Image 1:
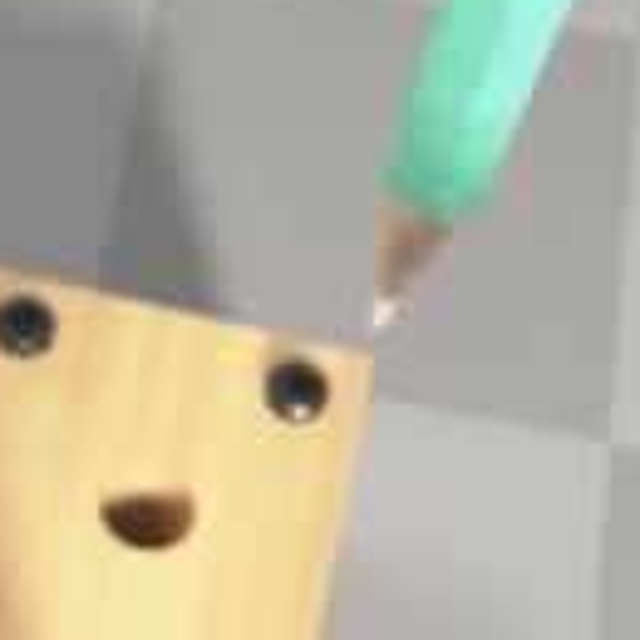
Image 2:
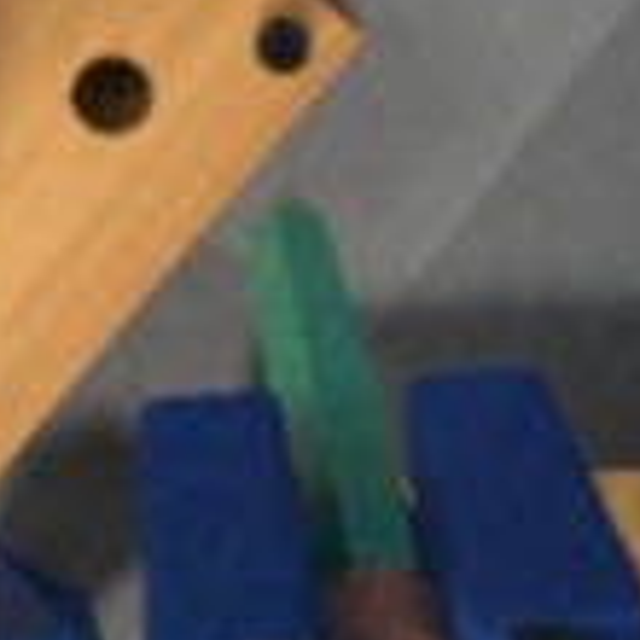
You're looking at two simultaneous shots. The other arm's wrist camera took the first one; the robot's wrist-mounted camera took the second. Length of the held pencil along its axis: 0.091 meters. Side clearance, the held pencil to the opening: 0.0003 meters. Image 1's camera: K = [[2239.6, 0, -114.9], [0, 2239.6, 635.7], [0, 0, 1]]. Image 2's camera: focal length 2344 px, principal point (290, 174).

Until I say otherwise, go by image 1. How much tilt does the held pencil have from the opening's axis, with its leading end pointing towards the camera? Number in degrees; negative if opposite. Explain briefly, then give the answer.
Leading end at (376, 323)
30 mm back along its center line: (487, 39)
If it were straight, that would be at (487, 39)
The difference has a component of 0.0 px further from the camera
At about 12.52 px/mm, that's 0.0 / 12.52 = 0.0 mm
Its back end leans asin(0.0 / 30) = 0° that way
So: 0
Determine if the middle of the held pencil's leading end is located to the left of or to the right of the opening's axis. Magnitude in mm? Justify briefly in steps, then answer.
Leading end at (376, 323), opening at (147, 509)
Gap along the axis ≈ 21.4 mm
Pushed straight in, it lands at (316, 474)
Its miss has a component of 149.4 px to the right
Scale that way ≈ 12.53 px/mm
Offset = 149.4 / 12.53 = 11.9 mm
So: right, 11.9 mm
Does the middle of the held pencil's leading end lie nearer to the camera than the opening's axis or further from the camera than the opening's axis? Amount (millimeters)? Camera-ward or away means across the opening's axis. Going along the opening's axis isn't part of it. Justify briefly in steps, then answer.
Image 1: leading end at (376, 323), opening at (147, 509)
Image 2: leading end at (275, 183), opening at (112, 95)
Let g be the gap along the axis, d the offset away from image 1's camera, and s the offset to the right in image 1
s ≈ 11.9 mm
In image 1 it looks 17.1 mm out along the axis: 0.51 g + 0.86 d - 0.06 s = 17.1
In image 2 it looks 7.5 mm out along the axis: 0.25 g - 0.71 d + 0.66 s = 7.5
Solving: g = 21.4 mm, d = 8.0 mm
So: further, 8.0 mm
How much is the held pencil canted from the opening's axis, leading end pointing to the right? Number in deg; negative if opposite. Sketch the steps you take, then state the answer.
Leading end at (376, 323)
30 mm back along its center line: (487, 39)
If it were straight, that would be at (487, 39)
The difference has a component of 0.0 px to the right
At about 16.79 px/mm, that's 0.0 / 16.79 = 0.0 mm
Its back end leans asin(0.0 / 30) = 0° that way
So: 0
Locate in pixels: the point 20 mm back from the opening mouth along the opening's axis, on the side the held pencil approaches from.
(184, 371)
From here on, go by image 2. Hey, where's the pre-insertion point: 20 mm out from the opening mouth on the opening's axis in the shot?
(111, 152)
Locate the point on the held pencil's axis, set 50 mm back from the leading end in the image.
(324, 397)
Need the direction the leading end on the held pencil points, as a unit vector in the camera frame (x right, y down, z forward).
[-0.07, -0.28, 0.96]
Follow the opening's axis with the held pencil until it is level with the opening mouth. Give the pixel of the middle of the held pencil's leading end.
(261, 119)
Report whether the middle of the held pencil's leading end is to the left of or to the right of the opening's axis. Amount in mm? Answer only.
right, 14.1 mm
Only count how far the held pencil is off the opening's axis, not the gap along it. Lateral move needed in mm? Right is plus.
-14.1 mm
